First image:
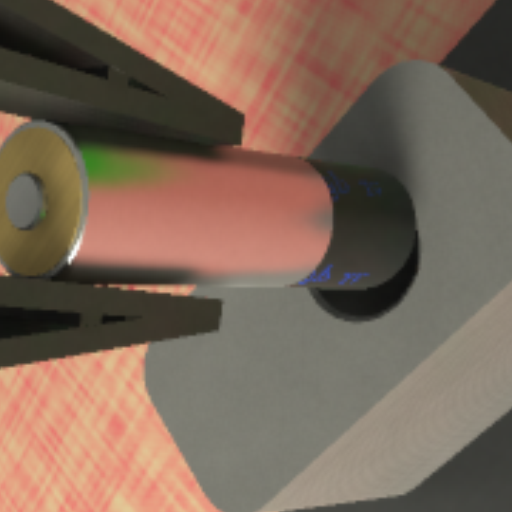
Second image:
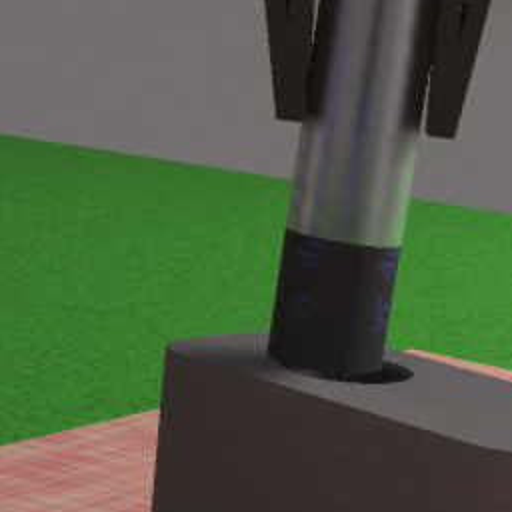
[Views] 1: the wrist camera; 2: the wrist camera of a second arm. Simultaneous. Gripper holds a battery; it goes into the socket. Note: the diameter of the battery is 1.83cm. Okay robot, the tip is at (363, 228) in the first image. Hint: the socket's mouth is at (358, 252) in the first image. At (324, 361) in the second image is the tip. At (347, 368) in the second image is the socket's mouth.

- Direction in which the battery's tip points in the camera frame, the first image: [0.74, -0.03, 0.67]
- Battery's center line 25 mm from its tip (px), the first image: (259, 220)
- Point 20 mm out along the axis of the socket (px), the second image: (360, 246)
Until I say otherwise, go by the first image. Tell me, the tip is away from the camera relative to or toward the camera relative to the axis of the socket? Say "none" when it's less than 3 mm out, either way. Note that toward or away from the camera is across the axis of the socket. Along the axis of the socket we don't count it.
none
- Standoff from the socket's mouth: 0.5 mm
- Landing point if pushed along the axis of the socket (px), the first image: (365, 228)
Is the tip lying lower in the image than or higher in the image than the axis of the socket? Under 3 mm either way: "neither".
Higher
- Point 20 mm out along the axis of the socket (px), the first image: (277, 241)
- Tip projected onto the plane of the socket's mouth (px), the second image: (324, 364)
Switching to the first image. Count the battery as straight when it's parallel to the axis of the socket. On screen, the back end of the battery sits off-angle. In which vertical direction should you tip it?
Up
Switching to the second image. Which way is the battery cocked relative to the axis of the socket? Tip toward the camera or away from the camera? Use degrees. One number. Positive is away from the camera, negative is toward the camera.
-0.1
